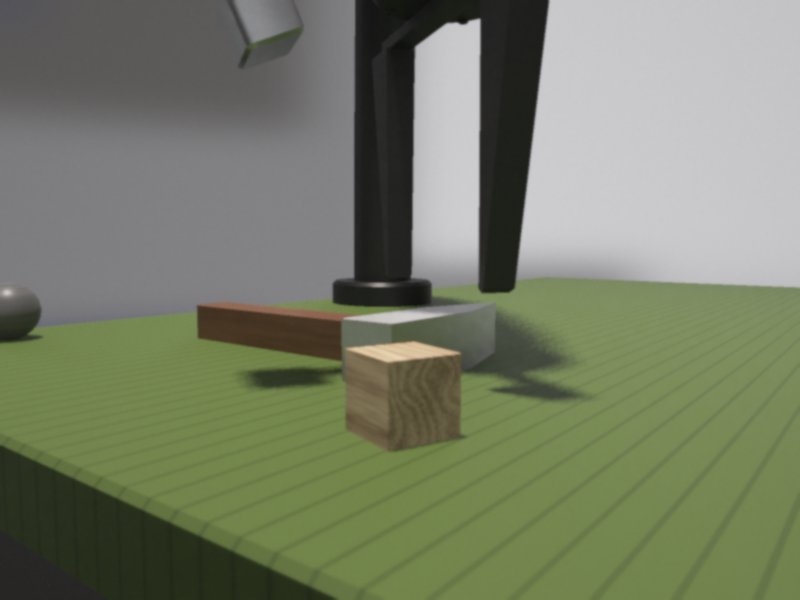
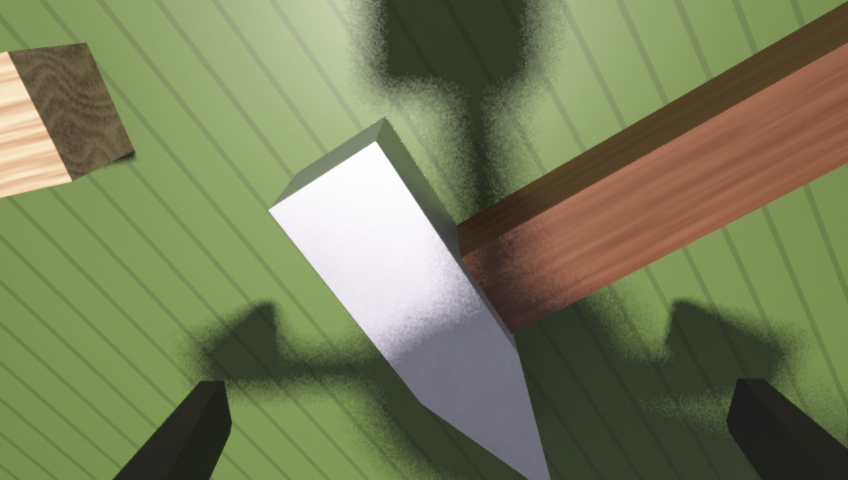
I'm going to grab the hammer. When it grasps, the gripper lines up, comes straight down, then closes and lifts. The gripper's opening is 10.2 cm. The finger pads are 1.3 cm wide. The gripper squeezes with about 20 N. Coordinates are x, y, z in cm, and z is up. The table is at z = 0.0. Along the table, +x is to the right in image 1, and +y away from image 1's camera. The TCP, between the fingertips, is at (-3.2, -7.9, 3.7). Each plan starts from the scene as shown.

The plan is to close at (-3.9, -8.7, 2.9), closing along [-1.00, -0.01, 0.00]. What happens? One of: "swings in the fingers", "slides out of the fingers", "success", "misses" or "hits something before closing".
misses

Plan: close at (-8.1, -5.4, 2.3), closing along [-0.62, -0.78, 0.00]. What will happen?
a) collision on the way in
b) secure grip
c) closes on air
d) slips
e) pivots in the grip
c

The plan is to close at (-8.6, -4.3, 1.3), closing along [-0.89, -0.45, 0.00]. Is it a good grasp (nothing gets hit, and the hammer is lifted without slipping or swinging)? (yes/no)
no

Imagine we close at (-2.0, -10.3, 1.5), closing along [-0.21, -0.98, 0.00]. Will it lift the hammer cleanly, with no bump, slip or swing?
No

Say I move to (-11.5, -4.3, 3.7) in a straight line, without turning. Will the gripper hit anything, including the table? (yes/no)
no

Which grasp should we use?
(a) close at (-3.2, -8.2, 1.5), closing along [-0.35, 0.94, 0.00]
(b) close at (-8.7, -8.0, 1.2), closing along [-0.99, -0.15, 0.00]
(a)
